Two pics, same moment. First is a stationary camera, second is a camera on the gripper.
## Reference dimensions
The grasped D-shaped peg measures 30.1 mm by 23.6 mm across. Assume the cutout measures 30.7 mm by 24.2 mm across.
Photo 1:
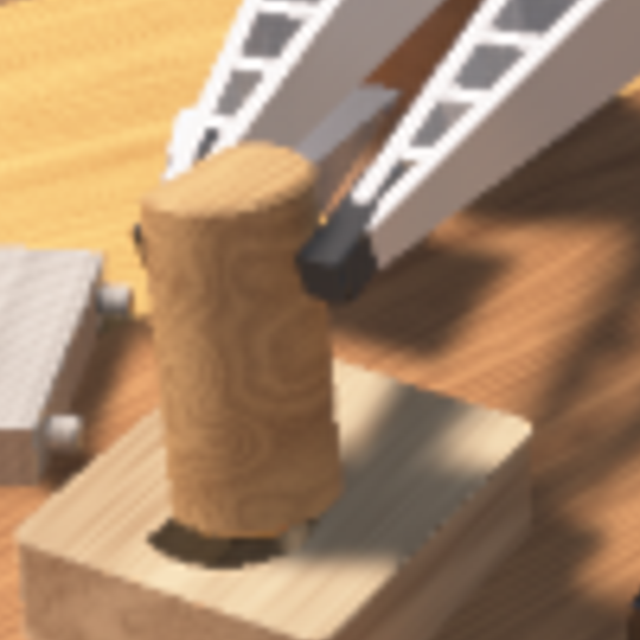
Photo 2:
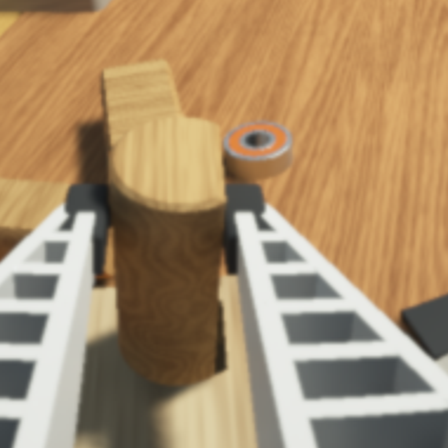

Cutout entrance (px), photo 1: x=230, y=515
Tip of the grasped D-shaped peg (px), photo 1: x=255, y=499
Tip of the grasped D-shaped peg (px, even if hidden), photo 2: x=177, y=340
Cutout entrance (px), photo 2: x=191, y=337
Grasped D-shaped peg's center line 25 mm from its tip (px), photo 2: x=178, y=274
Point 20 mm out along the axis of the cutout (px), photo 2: x=181, y=280
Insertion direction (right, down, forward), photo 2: [0.13, 0.89, 0.44]
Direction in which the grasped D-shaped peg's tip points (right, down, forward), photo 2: [0.00, 0.84, 0.54]
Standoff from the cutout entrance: 2.4 mm
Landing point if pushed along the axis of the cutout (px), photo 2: x=178, y=347
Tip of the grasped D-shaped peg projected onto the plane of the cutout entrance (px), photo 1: x=256, y=510
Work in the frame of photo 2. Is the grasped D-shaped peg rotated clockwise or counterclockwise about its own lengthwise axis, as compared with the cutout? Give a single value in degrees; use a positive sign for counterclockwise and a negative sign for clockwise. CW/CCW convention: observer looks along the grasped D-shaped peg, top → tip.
-1
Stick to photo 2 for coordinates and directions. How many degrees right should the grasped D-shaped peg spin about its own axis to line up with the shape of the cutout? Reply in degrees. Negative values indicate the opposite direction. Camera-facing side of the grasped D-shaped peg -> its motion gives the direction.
1
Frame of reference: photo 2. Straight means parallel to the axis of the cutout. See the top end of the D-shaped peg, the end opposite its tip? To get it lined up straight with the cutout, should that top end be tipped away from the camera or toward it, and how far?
Away from the camera, 7 degrees.
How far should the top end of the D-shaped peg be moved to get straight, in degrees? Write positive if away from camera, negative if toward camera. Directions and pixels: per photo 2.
+7°
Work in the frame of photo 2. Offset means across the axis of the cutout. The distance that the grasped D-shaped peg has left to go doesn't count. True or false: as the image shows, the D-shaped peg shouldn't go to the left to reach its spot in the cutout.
True
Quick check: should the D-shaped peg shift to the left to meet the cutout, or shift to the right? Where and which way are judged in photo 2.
It should shift to the right.
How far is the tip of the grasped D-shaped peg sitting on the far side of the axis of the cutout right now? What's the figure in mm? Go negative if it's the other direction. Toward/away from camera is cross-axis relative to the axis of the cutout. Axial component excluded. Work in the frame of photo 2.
-2.8
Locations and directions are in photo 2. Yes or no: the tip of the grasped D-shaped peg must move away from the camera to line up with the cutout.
Yes
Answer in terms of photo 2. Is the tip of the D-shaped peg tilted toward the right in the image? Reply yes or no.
no
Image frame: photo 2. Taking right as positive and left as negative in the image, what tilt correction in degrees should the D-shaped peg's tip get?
7°
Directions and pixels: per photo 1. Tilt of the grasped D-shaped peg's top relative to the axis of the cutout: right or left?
Left
